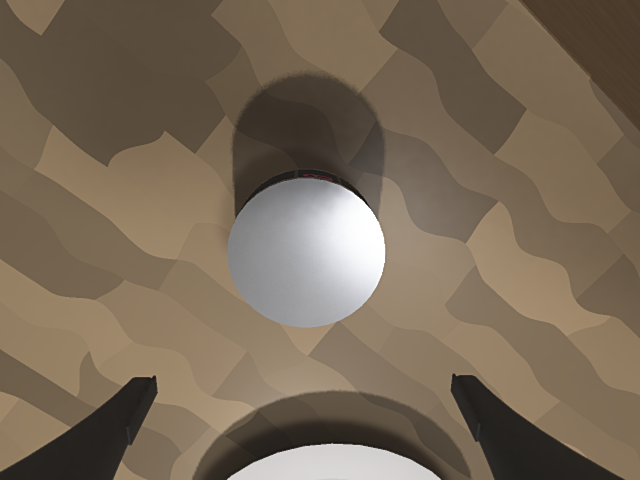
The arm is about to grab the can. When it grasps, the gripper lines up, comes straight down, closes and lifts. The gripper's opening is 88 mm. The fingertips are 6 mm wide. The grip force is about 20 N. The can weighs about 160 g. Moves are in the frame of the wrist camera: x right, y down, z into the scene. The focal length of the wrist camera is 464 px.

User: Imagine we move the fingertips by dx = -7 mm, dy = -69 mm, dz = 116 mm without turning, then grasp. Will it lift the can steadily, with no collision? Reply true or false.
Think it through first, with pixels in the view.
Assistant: Open fingertips: (219, 191) and (379, 192)
Their height above the table: 20 mm
Way in: clear.
The fingers overlap it by 15 mm from their tips.
They meet a corner or a slope.
That's too steep for friction to hold.
Answer: false

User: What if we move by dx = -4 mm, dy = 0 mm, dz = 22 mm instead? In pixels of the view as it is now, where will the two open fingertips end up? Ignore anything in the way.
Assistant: (167, 364) and (422, 363)

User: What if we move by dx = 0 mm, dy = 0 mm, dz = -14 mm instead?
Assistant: (138, 401) and (466, 399)
